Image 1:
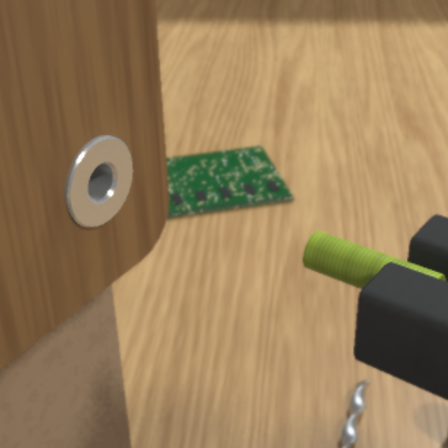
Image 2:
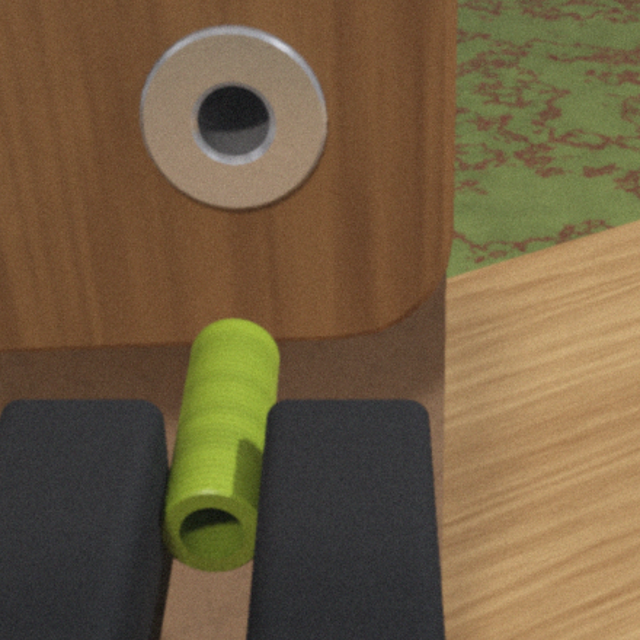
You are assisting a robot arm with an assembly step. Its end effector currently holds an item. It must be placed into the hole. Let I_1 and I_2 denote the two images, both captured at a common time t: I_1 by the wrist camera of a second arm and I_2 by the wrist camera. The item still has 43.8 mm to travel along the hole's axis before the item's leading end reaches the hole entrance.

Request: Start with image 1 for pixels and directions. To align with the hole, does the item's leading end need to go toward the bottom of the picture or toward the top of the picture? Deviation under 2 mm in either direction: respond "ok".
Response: ok
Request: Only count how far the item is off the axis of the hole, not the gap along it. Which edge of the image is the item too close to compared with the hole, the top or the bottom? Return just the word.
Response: top
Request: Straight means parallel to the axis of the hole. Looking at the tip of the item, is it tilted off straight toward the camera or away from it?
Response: Away
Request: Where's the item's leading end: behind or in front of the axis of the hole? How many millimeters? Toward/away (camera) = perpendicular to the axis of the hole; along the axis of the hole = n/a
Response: 1.3 mm behind
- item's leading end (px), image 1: (313, 249)
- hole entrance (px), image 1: (103, 183)
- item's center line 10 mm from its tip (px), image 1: (370, 270)
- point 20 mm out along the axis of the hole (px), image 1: (187, 212)
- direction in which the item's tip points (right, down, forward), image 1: [-0.79, -0.27, 0.55]
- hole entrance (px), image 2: (233, 124)
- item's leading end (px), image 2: (235, 357)
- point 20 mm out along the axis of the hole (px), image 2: (225, 215)
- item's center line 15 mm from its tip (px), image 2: (219, 479)
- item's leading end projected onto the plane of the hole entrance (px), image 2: (250, 122)
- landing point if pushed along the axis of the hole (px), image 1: (108, 178)
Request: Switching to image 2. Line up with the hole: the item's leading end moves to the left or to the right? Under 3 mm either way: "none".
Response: none
